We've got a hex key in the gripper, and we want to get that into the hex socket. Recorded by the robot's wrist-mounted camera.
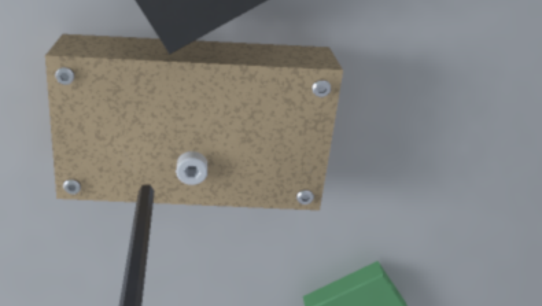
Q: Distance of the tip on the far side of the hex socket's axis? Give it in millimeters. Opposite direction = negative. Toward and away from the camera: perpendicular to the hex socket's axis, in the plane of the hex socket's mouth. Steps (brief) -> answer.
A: Tip at [146, 190], hex socket at [191, 172]
Gap along the axis ≈ 18.2 mm
Pushed straight in, it lands at [153, 155]
Its miss has a component of 12.5 px towards the camera
Scale that way ≈ 2.91 px/mm
Offset = 12.5 / 2.91 = 4.3 mm
So: -4.3

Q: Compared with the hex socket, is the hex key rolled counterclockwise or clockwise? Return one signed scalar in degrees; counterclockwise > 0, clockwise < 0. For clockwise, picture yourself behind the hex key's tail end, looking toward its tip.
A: 1

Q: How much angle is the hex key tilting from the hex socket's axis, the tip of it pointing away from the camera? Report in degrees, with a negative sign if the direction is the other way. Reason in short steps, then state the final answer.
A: Tip at [146, 190]
30 mm back along its center line: [136, 259]
If it were straight, that would be at [131, 269]
The difference has a component of 10.4 px towards the camera
At about 3.66 px/mm, that's 10.4 / 3.66 = 2.8 mm
Its tail end leans asin(2.8 / 30) = 5° that way, so its tip points away from the camera
So: 5

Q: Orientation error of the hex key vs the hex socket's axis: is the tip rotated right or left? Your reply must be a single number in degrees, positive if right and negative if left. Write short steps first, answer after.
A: Tip at [146, 190]
30 mm back along its center line: [136, 259]
If it were straight, that would be at [131, 269]
The difference has a component of 4.2 px right
At about 4.73 px/mm, that's 4.2 / 4.73 = 0.9 mm
Its tail end leans asin(0.9 / 30) = 2° that way, so its tip points left
So: -2

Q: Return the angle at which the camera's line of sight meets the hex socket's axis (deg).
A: 32°
